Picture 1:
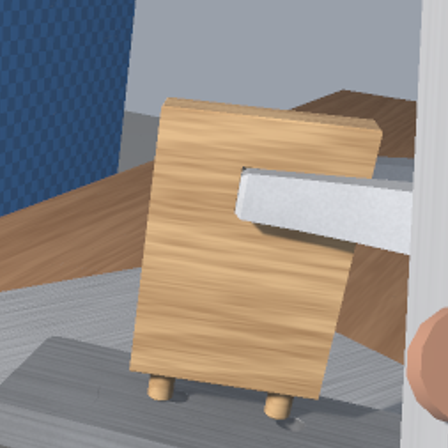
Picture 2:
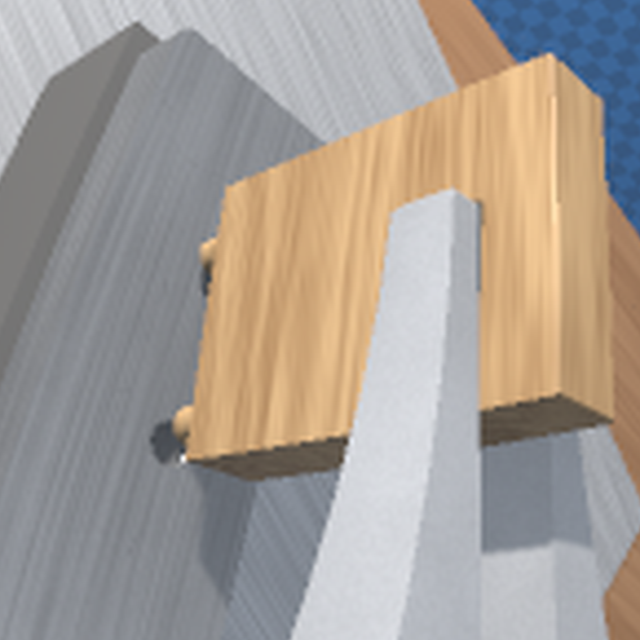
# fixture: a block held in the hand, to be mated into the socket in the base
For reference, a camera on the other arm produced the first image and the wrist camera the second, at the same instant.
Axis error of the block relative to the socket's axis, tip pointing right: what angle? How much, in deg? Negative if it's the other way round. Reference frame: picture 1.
0
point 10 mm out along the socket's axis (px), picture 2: [234, 351]
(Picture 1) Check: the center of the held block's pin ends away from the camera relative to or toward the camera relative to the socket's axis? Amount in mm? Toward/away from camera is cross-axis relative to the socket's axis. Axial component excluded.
0.2 mm away
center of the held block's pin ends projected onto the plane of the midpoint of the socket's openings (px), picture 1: [217, 406]
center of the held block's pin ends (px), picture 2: [199, 341]
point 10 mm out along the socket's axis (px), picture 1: [238, 374]
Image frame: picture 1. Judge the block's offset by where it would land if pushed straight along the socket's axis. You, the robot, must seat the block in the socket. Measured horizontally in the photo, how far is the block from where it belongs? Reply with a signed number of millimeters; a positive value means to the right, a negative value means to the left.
-3.7 mm
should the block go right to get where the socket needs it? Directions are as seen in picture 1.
yes
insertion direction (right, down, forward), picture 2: [-0.79, 0.29, 0.54]
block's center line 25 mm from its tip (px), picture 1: [234, 314]
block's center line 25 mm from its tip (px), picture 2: [307, 310]
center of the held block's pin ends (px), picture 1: [217, 405]
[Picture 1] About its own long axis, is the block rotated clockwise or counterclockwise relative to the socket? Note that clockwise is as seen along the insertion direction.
counterclockwise
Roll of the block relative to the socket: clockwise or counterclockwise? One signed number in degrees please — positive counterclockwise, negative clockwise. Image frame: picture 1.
9
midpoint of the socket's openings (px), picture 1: [231, 409]
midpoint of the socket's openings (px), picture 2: [194, 361]
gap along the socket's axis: 0.2 mm
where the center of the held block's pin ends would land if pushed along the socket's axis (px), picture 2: [198, 341]
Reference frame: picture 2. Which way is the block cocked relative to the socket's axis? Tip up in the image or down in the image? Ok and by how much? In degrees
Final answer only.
0 deg
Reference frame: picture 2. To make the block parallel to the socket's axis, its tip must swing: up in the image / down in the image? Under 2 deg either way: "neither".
neither
